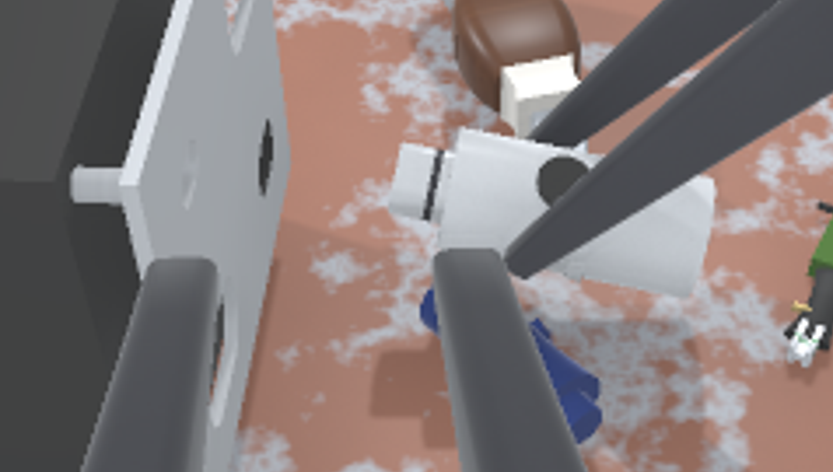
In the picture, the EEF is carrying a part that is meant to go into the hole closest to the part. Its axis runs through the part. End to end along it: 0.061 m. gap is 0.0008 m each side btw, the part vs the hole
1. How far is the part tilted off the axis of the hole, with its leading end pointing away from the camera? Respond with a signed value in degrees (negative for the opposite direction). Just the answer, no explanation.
-4

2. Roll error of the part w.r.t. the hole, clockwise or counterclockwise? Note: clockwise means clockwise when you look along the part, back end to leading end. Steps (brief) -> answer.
Across its leading end, its midline runs from (388, 206) to (401, 148)
Matched to the hole, that would run from (389, 200) to (399, 155)
So it's rolled about 20° counterclockwise
Answer: Counterclockwise

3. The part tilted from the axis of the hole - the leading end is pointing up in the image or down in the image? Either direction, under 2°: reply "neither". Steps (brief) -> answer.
Leading end at (394, 177)
50 mm back along its center line: (642, 227)
If it were straight, that would be at (650, 185)
The difference has a component of 42.3 px down in the image
At about 5.1 px/mm, that's 42.3 / 5.1 = 8.3 mm
Its back end leans asin(8.3 / 50) = 10° that way, so its leading end points up in the image
Answer: Up
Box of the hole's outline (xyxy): [258, 119, 272, 197]
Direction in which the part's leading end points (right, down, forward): [-0.98, -0.20, 0.04]
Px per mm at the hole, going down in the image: 5.1
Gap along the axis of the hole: 25.0 mm
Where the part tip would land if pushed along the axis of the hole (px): (271, 173)
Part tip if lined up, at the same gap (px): (392, 162)
